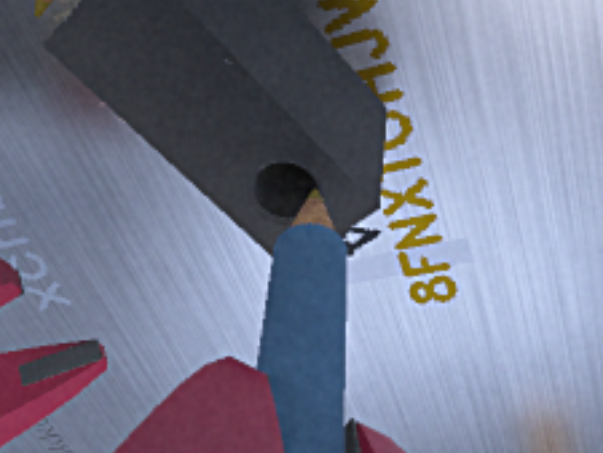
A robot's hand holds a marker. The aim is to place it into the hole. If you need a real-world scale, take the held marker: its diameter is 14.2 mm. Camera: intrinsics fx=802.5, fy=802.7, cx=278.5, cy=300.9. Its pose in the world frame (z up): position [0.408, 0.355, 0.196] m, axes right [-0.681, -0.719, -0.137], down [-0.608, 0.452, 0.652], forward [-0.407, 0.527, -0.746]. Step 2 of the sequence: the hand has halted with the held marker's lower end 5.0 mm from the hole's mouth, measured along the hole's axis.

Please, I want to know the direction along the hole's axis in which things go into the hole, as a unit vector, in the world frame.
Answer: [0.00, 0.00, -1.00]
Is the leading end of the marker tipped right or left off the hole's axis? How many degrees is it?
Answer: 3° left
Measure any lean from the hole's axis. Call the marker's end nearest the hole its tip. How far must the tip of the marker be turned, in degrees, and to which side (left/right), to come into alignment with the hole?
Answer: 3 degrees, right
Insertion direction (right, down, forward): [0.14, -0.65, 0.75]
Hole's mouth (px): x=284, y=194
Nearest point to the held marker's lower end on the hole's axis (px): x=281, y=206
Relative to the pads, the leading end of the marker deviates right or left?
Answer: Left
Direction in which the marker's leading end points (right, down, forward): [0.08, -0.62, 0.78]
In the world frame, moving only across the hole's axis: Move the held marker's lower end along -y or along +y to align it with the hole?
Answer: +y
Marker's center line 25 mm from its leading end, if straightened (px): x=301, y=265
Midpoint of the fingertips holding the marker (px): x=302, y=408
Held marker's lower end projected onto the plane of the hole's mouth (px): x=317, y=179
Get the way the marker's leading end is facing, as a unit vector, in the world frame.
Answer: [0.01, 0.08, -1.00]
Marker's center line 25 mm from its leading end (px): x=309, y=260
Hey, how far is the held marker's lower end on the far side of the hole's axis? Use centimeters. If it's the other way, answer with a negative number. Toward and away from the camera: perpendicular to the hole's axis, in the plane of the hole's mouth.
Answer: -0.5
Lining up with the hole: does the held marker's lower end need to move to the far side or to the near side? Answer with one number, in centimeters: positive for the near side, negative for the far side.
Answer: -0.5
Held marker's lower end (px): x=315, y=192
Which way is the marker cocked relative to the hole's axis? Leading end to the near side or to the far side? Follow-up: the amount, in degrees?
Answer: 3° to the far side
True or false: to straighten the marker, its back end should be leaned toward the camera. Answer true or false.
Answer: false
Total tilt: 4°
